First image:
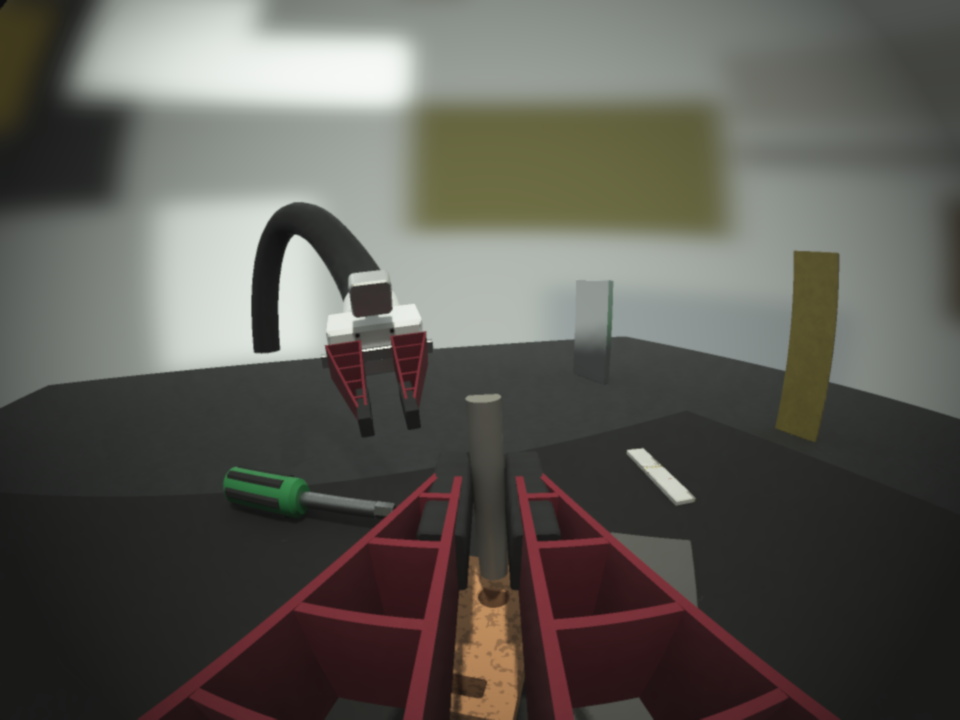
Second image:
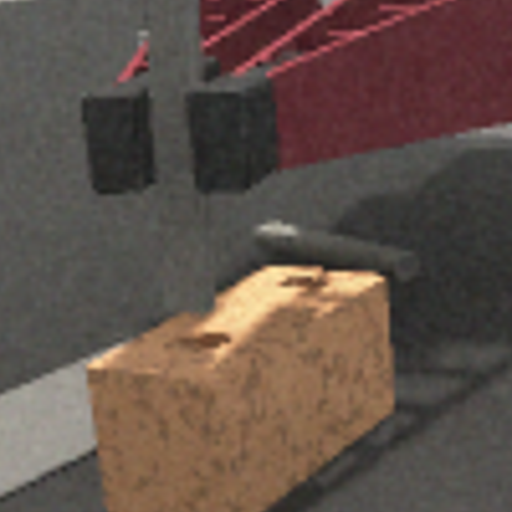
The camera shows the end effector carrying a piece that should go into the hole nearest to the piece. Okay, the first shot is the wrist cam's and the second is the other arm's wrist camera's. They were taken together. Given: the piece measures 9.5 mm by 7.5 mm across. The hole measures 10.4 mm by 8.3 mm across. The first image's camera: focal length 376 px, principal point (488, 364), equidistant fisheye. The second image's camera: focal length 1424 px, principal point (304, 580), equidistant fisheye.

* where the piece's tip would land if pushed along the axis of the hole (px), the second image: (195, 347)
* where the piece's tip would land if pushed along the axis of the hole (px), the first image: (493, 586)
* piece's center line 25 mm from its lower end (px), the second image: (182, 176)
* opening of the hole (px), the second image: (205, 339)
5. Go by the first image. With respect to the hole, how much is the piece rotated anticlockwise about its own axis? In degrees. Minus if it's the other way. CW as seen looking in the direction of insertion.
12
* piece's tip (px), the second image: (190, 308)
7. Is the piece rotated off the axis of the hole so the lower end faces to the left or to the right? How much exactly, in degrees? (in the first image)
right, 3°
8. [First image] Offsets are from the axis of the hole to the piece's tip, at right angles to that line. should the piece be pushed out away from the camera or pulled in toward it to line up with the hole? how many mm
pulled in toward the camera, 5 mm
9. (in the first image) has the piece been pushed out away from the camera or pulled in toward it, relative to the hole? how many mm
pushed out away from the camera, 5 mm
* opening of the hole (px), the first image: (493, 595)
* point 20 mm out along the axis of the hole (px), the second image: (194, 237)
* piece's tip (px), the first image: (494, 570)
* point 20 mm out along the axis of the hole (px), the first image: (494, 552)
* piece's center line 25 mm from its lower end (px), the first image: (490, 510)
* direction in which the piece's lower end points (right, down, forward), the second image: [0.03, 0.86, 0.51]
